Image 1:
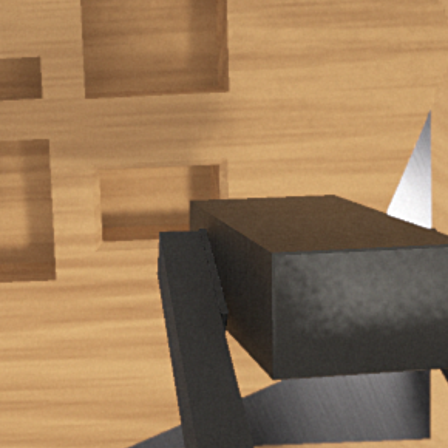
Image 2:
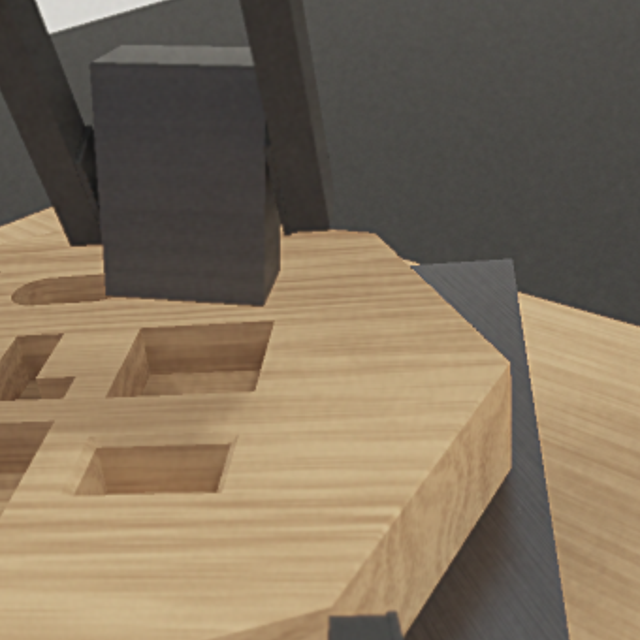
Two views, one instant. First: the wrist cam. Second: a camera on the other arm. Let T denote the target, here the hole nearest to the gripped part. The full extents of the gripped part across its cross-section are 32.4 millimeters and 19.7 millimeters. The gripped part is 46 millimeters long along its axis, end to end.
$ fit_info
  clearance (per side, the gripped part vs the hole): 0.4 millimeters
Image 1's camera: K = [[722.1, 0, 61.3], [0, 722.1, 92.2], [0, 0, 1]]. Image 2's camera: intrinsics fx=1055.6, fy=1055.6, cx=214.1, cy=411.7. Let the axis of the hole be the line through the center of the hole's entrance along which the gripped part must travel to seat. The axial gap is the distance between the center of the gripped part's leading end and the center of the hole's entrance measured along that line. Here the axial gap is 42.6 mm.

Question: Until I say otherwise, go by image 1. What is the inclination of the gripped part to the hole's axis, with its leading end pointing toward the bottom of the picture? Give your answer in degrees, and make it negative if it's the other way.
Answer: 4

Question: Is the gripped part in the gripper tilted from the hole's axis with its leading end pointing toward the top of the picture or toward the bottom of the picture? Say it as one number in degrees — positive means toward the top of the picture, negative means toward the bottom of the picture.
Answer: -4

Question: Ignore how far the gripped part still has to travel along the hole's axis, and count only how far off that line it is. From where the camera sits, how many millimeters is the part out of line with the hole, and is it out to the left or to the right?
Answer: 17 mm, to the right

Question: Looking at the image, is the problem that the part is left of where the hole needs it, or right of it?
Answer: It's right of it.

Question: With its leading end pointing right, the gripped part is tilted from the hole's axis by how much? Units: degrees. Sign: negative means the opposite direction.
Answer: -7

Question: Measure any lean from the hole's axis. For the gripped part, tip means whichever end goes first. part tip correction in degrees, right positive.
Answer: 7

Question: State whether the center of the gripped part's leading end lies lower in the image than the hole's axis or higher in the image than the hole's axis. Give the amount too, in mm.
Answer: 3 mm higher

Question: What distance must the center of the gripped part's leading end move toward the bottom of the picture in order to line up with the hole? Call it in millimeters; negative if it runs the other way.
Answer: 3
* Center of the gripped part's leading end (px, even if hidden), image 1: (262, 242)
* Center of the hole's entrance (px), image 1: (161, 205)
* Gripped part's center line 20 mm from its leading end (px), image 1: (302, 267)
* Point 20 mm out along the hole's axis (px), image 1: (171, 225)
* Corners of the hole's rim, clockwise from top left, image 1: (99, 171), (220, 165), (222, 238), (102, 244)
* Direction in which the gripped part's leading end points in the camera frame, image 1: [-0.10, -0.03, 0.99]
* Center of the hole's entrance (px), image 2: (151, 463)
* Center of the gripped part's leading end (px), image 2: (195, 284)
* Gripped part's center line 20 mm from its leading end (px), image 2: (192, 189)
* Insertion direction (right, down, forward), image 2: [0.15, 0.85, 0.50]
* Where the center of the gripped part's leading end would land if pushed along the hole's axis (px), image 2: (224, 455)
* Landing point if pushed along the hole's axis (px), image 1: (221, 194)

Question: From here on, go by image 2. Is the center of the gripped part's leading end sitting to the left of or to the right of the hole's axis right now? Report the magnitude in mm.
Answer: 17 mm right

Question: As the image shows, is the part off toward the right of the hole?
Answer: Yes
